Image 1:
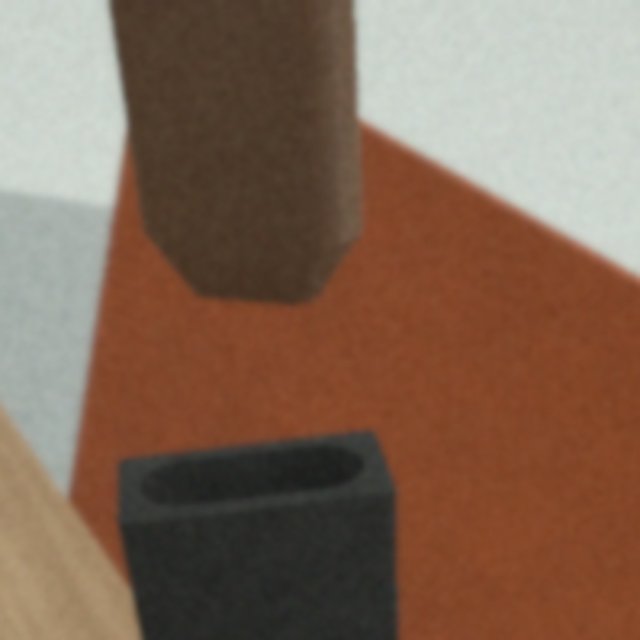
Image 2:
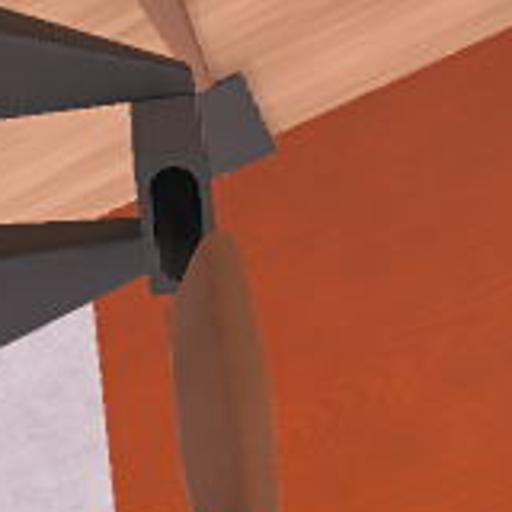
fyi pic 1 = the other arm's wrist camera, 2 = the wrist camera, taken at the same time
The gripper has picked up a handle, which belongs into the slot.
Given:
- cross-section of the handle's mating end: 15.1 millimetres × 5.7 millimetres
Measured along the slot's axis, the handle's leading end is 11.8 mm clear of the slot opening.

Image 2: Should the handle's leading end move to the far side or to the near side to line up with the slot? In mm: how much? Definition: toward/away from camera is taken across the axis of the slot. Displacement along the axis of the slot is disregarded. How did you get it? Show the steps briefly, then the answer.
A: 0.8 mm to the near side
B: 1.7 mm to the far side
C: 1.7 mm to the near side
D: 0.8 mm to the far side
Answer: Image 2: leading end at (202, 271), slot at (178, 226)
Image 1: leading end at (256, 292), slot at (252, 474)
Let g be the gap along the axis, d the offset away from image 2's camera, and s the offset to the right in image 2
s ≈ 2.3 mm
In image 2 it looks 5.9 mm out along the axis: 0.37 g + 0.93 d - 0.02 s = 5.9
In image 1 it looks 11.6 mm out along the axis: 0.89 g + 0.02 d + 0.45 s = 11.6
Solving: g = 11.8 mm, d = 1.7 mm
Final answer: C

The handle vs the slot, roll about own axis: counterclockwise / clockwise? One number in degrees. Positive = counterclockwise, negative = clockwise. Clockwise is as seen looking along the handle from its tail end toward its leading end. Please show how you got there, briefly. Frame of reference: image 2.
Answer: Across its leading end, its midline runs from (190, 266) to (214, 276)
Matched to the slot, that would run from (189, 273) to (215, 270)
So it's rolled about 30° clockwise
Final answer: -30

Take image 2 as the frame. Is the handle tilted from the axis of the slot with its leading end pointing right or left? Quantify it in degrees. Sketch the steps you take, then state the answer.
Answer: Leading end at (202, 271)
30 mm back along its center line: (219, 386)
If it were straight, that would be at (219, 386)
The difference has a component of 0.0 px left
At about 9.0 px/mm, that's 0.0 / 9.0 = 0.0 mm
Its tail end leans asin(0.0 / 30) = 0° that way
Final answer: 0°
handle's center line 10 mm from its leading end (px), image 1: (240, 123)
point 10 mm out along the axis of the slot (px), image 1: (237, 335)
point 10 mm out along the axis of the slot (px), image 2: (182, 255)
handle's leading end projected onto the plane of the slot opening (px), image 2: (196, 236)
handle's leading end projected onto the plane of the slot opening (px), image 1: (271, 457)
